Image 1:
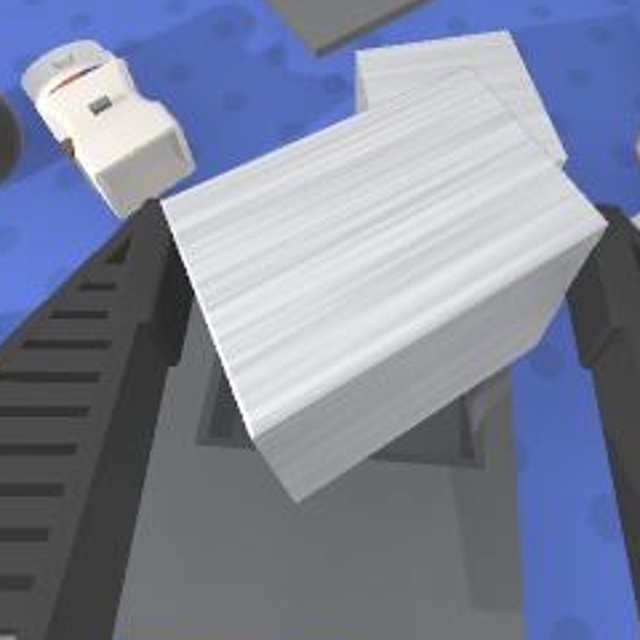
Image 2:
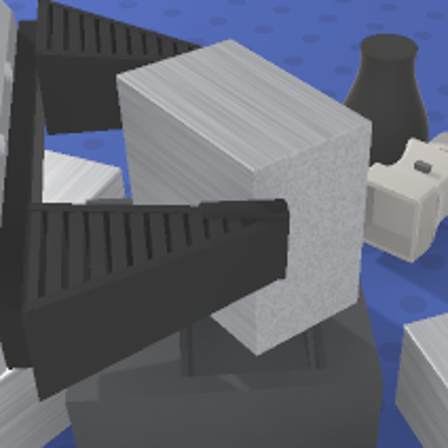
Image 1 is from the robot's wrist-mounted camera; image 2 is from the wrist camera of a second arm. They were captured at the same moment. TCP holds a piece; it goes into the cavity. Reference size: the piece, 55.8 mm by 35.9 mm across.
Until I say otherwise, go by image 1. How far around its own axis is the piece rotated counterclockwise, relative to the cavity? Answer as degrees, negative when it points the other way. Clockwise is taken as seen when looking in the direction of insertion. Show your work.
Across its bottom, its midline runs from (260, 408) to (484, 276)
Matched to the cavity, that would run from (253, 328) to (509, 347)
So it's rolled about 34° counterclockwise
Answer: +34
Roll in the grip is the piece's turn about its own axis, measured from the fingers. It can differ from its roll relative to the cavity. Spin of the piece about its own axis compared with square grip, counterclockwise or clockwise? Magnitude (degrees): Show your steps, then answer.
Across its bottom, its midline runs from (260, 408) to (484, 276)
Square in the fingers, that would run from (252, 337) to (508, 338)
So it's rolled about 30° counterclockwise
Answer: counterclockwise, 30°
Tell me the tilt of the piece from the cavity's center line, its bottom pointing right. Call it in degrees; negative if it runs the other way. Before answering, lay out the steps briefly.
Bottom at (380, 337)
50 mm back along its center line: (382, 229)
If it were straight, that would be at (387, 233)
The difference has a component of 4.9 px left
At about 6.5 px/mm, that's 4.9 / 6.5 = 0.8 mm
Its tail end leans asin(0.8 / 50) = 1° that way, so its bottom points right
Answer: +1
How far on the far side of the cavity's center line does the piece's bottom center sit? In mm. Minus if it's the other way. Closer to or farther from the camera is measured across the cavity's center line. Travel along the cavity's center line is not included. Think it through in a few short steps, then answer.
Image 1: bottom at (380, 337), cavity at (349, 353)
Image 2: bottom at (246, 279), cavity at (248, 302)
Let g be the gap along the axis, d the offset away from image 1's camera, and s the offset to the right in image 1
s ≈ 6.9 mm
In image 1 it looks 2.5 mm out along the axis: 0.28 g + 0.96 d - 0.07 s = 2.5
In image 2 it looks 6.5 mm out along the axis: 0.76 g + 0.08 d - 0.64 s = 6.5
Solving: g = 14.5 mm, d = -1.1 mm
Answer: -1.1
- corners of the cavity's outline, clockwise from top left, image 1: (244, 265), (472, 283), (475, 457), (205, 434)
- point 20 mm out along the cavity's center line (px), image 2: (245, 249)
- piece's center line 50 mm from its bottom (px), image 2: (241, 119)
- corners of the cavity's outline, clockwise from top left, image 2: (184, 247), (299, 242), (320, 363), (187, 372)
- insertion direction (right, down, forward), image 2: [-0.03, 0.68, 0.73]
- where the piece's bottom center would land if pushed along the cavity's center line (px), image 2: (248, 317)
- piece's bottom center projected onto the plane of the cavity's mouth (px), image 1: (379, 357)
